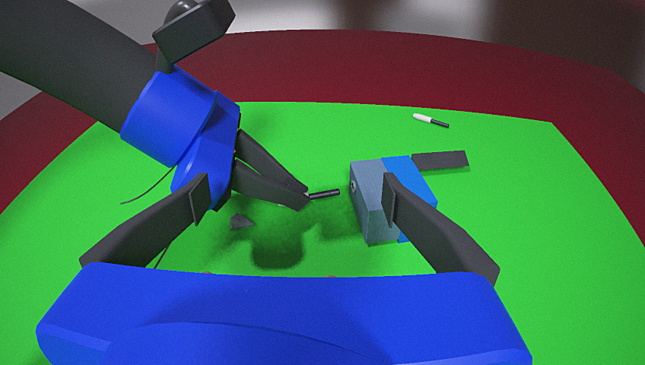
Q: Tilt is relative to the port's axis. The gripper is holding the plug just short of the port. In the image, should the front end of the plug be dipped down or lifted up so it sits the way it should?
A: down

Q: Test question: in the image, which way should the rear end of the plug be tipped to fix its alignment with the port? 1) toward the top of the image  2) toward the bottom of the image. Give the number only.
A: 1

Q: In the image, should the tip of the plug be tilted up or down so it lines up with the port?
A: down

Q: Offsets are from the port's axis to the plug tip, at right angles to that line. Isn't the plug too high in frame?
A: No

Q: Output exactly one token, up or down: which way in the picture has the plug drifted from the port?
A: down
